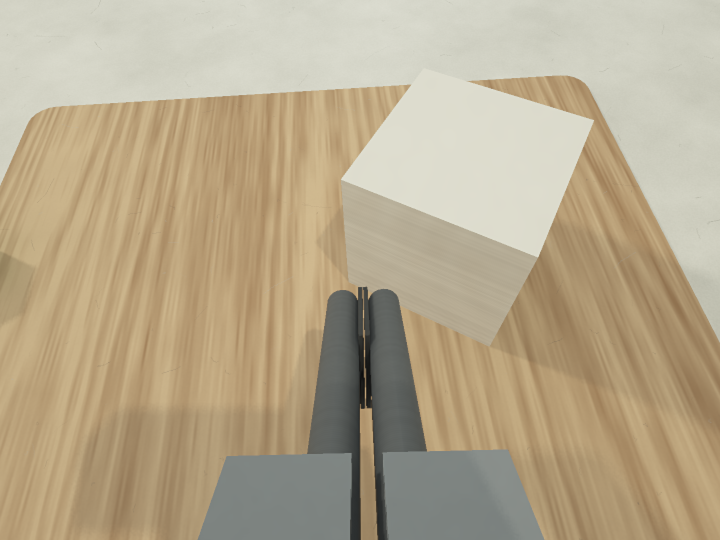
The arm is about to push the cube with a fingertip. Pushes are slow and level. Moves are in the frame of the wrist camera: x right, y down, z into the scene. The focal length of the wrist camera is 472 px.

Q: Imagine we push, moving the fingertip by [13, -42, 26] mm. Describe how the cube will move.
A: It slides, and turns clockwise by about 15° (seen from above).

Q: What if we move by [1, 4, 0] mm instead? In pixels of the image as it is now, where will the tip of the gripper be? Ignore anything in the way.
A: [366, 332]

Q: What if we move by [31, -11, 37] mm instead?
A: [448, 280]

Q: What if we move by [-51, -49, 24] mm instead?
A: [212, 168]
